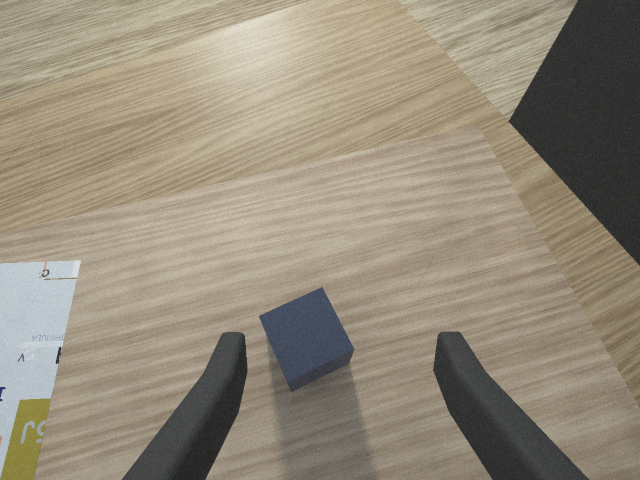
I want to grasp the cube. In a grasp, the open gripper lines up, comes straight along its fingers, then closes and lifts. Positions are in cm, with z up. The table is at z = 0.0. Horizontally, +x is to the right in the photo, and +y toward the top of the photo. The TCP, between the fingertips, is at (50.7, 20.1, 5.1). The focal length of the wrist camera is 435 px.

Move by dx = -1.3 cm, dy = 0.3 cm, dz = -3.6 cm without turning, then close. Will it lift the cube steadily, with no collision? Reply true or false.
true

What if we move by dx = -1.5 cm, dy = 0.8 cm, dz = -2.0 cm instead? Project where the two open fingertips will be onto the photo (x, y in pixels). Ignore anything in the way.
(221, 344) and (389, 344)

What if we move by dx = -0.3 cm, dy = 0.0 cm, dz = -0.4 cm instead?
(241, 355) and (426, 354)

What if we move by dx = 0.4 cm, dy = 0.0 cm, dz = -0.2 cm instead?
(256, 354) and (443, 354)
